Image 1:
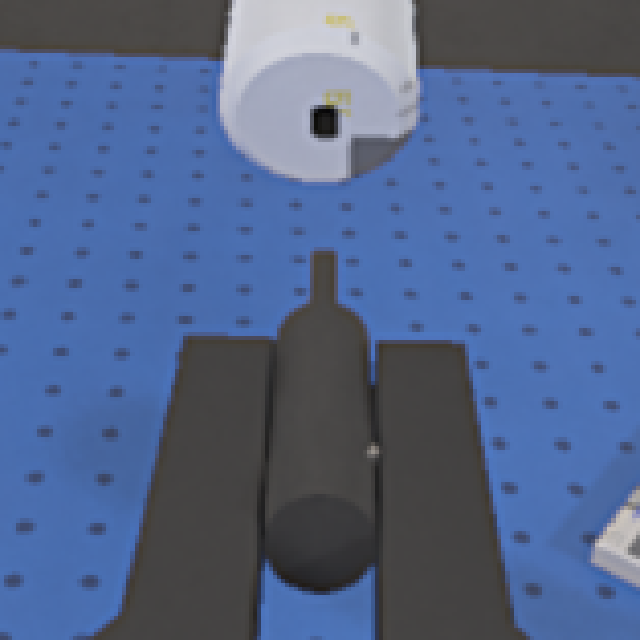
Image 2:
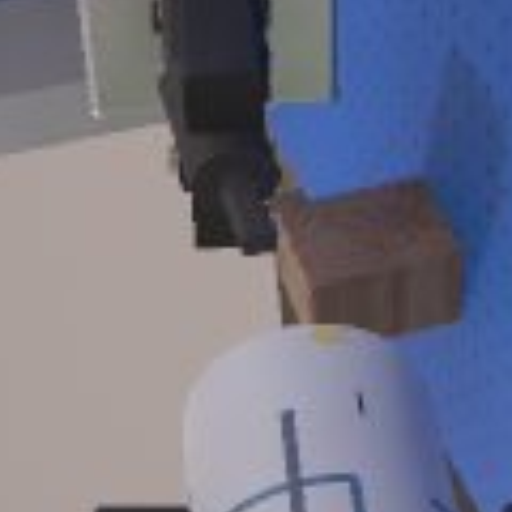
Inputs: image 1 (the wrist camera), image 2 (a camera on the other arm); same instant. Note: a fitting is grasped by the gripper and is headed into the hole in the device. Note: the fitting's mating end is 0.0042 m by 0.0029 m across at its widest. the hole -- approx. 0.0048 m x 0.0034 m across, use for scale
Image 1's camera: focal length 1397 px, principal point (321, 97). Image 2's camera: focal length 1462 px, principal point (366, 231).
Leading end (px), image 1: (323, 264)
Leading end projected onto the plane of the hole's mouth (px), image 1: (328, 101)
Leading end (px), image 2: (259, 244)
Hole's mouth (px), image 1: (325, 122)
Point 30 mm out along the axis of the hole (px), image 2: (286, 227)
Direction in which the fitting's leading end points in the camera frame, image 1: [0.01, -0.49, 0.87]

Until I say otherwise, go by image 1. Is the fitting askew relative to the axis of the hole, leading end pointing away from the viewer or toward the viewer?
Away

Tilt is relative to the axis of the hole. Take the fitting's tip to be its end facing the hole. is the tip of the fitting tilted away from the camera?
yes
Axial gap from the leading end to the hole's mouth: 27.6 mm
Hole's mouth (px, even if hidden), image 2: (312, 409)

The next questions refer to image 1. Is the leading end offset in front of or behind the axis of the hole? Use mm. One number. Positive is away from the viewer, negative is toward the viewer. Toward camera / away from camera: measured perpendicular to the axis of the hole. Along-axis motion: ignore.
-3.3

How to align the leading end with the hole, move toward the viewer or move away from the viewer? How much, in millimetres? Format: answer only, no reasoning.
Away, 3.3 mm
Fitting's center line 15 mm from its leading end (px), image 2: (233, 173)
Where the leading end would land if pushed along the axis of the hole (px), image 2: (278, 415)
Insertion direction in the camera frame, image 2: [0.13, 0.59, -0.80]
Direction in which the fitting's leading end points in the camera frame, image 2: [0.27, 0.57, -0.78]
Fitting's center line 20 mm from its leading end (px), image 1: (322, 395)
